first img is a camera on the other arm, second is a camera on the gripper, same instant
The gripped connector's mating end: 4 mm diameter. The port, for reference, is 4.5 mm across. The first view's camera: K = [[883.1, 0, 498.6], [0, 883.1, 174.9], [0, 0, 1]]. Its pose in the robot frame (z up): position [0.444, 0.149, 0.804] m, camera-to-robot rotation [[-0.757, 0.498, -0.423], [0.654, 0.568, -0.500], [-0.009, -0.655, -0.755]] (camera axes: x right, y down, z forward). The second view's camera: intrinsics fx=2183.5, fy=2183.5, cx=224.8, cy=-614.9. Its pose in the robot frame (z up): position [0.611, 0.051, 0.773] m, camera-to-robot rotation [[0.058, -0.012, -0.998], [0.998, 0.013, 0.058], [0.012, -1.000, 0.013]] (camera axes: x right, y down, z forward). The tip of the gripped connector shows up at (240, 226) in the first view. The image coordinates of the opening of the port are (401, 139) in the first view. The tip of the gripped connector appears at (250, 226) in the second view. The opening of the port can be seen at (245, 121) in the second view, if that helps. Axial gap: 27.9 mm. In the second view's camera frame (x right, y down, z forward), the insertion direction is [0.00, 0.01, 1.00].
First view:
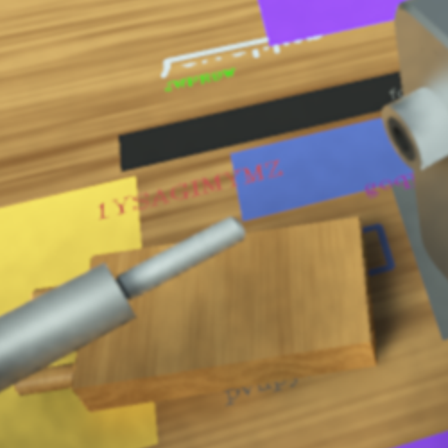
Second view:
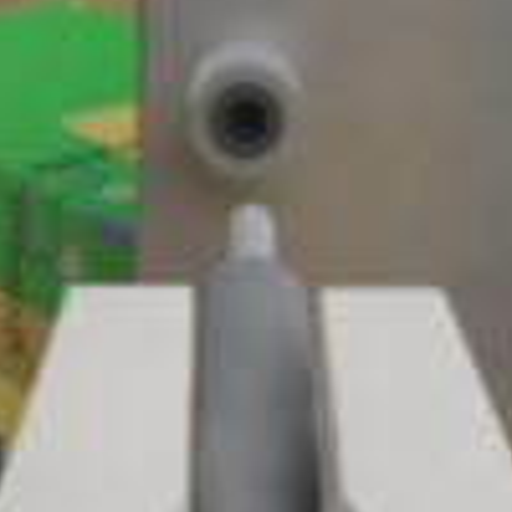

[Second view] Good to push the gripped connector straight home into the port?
Yes. It's lined up and straight, so guide it straight in.
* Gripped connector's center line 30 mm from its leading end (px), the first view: (32, 336)
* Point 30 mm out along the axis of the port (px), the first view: (226, 232)
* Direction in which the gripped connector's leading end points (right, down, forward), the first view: [0.80, -0.46, 0.39]
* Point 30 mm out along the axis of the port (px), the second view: (248, 234)
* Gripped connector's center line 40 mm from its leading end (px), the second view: (253, 444)
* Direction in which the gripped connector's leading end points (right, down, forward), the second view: [0.01, 0.01, 1.00]
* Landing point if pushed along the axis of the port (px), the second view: (247, 121)
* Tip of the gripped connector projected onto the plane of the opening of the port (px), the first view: (402, 140)
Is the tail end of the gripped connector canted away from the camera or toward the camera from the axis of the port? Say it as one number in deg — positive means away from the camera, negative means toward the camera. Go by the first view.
0
